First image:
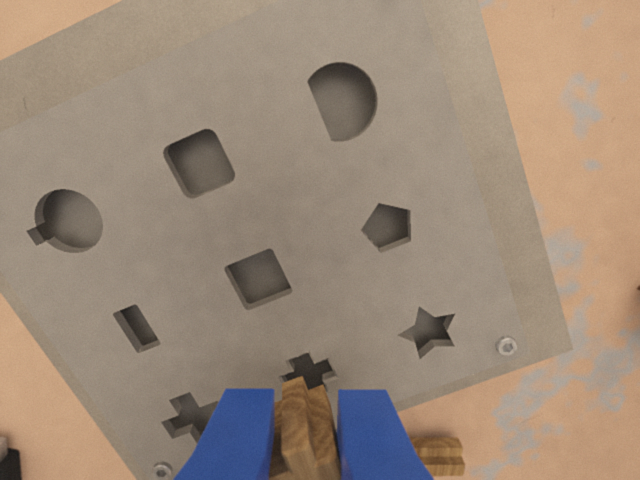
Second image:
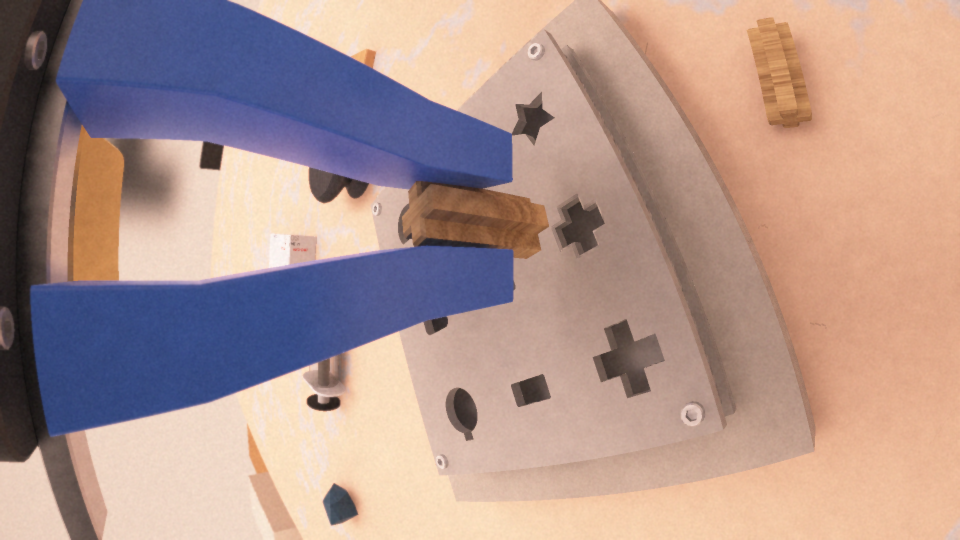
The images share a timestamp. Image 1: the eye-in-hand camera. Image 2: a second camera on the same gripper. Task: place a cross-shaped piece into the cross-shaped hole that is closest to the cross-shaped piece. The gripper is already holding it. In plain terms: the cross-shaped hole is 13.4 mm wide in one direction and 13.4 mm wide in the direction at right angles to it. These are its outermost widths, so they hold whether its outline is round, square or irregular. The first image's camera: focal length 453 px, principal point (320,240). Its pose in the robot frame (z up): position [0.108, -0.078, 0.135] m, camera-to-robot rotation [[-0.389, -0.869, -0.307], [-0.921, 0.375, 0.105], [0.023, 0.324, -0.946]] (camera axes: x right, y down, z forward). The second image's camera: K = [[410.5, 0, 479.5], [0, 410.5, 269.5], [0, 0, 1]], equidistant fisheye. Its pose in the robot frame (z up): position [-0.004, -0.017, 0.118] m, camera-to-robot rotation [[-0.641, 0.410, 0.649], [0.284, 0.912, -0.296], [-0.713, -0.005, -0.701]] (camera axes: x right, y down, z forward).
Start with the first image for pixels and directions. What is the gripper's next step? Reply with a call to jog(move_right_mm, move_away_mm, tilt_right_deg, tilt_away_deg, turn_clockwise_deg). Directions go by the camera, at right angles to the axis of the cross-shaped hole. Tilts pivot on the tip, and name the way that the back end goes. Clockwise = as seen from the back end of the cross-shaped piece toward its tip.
jog(1.7, 3.4, -3, 11, -4)

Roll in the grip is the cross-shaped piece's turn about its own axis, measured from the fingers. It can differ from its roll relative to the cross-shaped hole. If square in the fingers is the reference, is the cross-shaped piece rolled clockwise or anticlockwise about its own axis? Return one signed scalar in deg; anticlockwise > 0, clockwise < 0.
20
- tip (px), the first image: (301,401)
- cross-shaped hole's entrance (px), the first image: (308,377)
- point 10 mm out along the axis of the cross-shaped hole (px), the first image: (308,402)
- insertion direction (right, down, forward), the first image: [-0.02, -0.32, 0.95]
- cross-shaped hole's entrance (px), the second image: (577,225)
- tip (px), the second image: (530,228)
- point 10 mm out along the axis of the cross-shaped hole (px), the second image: (554,221)
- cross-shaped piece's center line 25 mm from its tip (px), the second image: (429,214)
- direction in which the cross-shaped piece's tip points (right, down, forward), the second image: [0.83, 0.06, 0.55]
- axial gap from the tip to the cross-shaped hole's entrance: 1.41 cm
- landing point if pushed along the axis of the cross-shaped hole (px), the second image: (565,233)
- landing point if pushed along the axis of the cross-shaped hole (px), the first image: (302,366)

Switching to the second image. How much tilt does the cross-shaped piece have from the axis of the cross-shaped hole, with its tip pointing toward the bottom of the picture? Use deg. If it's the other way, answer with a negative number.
1
